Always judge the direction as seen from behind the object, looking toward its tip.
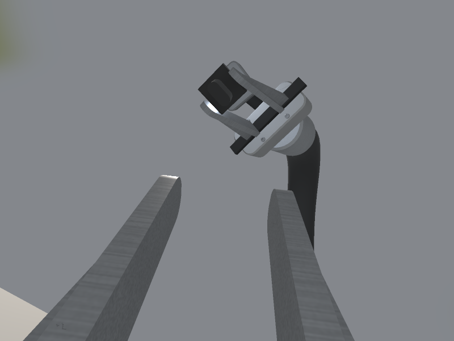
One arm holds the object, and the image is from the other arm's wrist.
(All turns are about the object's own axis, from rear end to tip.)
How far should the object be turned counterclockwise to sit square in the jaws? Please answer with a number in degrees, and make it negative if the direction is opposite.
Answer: -4
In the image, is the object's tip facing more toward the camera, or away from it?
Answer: toward
